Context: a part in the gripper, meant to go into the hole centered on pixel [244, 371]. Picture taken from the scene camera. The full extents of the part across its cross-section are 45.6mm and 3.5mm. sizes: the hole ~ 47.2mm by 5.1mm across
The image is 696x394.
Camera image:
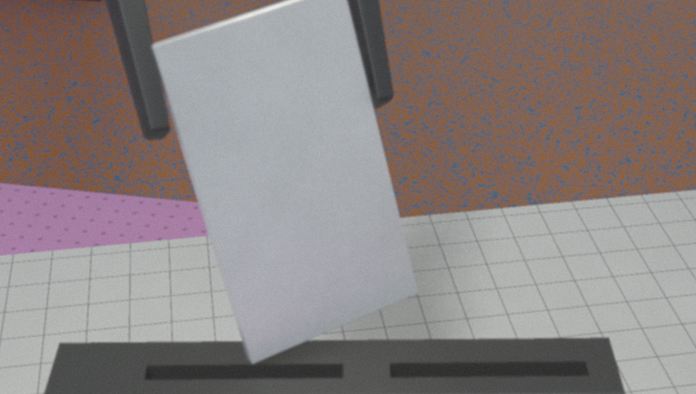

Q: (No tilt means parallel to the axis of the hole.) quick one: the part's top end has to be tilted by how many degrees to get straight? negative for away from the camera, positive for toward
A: +14°
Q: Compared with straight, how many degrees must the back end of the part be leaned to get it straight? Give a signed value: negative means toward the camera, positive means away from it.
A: -14°
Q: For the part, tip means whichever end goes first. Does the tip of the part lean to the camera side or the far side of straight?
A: It leans to the camera side, by 14°.
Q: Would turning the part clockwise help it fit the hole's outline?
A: Yes.
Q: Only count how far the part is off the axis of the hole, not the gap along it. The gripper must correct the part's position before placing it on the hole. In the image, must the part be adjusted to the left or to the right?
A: To the left
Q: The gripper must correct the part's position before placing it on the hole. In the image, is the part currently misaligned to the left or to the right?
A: To the right
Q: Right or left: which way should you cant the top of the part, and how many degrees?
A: Right, 12 degrees
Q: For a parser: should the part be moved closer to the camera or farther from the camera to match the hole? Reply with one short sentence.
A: It should be moved closer to the camera.
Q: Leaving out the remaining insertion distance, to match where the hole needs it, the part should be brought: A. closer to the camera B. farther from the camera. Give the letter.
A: A
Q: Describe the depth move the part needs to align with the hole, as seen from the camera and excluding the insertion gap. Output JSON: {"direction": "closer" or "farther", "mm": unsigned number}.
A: {"direction": "closer", "mm": 11.3}
